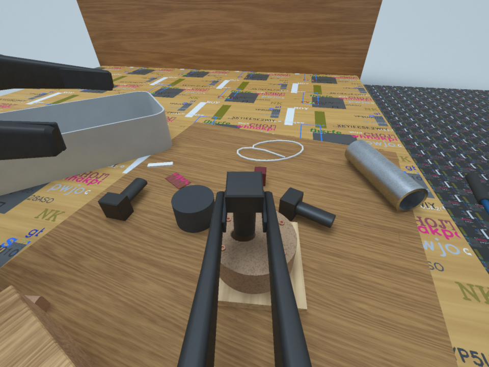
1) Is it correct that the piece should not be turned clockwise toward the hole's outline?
No
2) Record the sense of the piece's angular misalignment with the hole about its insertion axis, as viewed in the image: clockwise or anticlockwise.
anticlockwise
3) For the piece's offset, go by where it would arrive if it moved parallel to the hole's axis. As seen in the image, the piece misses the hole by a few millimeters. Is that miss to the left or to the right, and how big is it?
To the right, 1.5 mm
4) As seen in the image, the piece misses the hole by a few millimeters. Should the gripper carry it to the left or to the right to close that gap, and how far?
To the left, 1.5 mm
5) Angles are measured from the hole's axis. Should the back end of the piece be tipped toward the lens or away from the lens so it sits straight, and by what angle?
Away from the lens, 6°
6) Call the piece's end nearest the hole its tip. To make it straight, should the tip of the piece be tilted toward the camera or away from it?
The tip should be tilted 6° toward the camera.
